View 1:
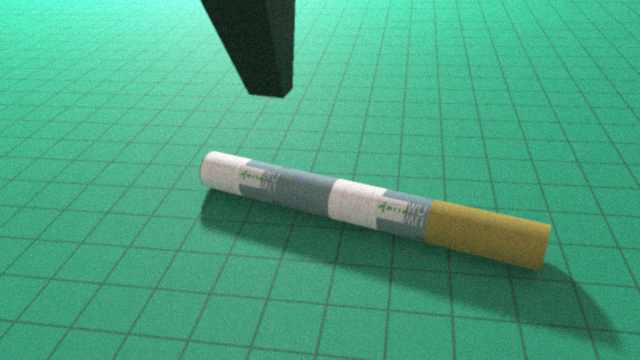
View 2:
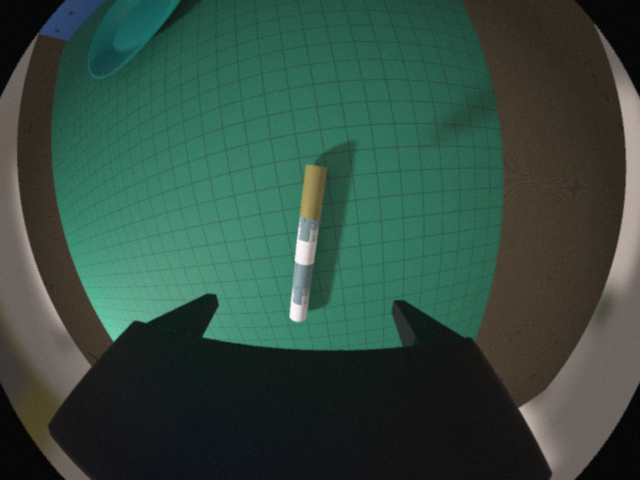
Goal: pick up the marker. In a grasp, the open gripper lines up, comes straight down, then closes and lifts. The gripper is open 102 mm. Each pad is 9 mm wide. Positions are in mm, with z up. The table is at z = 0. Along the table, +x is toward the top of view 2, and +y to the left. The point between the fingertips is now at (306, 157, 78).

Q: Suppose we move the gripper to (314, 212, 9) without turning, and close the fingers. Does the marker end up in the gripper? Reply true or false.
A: false

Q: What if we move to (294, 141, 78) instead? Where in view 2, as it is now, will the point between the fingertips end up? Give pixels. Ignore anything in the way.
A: (331, 323)

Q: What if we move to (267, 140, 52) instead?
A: (330, 328)

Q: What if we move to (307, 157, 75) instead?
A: (302, 302)

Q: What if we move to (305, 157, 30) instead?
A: (307, 269)

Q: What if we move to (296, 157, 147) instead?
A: (289, 435)

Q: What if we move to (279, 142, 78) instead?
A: (329, 340)

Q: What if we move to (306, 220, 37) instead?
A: (226, 269)
